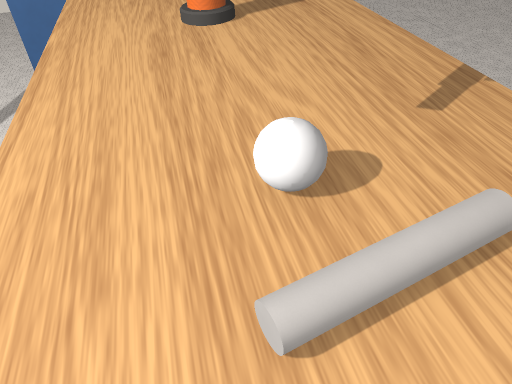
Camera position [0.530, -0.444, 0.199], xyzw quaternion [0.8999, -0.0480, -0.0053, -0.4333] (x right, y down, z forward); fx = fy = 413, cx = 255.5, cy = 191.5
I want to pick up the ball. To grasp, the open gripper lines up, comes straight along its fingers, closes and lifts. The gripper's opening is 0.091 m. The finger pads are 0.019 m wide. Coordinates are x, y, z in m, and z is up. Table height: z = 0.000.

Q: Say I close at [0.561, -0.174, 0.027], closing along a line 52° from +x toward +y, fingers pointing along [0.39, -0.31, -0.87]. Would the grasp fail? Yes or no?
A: No
